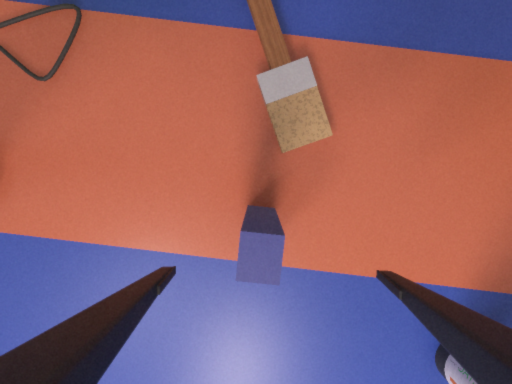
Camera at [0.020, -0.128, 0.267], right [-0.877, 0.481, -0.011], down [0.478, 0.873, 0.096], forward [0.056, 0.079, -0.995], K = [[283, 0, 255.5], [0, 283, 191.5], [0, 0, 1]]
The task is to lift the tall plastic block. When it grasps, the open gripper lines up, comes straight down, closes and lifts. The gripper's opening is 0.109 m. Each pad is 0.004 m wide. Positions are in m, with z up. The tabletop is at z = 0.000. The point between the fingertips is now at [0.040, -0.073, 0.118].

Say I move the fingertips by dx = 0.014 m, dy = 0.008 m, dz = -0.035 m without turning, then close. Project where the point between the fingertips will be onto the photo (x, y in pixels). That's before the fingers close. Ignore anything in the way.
[259, 272]

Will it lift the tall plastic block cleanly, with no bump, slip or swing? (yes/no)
no
